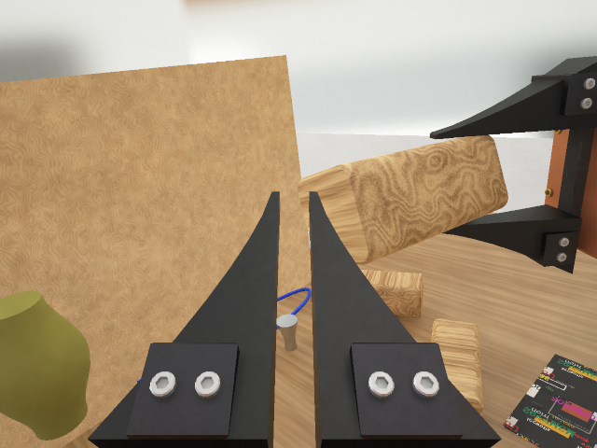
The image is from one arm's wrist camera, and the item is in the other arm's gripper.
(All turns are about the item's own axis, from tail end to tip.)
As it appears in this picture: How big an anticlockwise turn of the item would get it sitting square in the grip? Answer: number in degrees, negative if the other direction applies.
-20
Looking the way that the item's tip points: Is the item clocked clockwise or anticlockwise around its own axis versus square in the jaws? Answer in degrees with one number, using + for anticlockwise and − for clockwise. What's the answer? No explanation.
-20
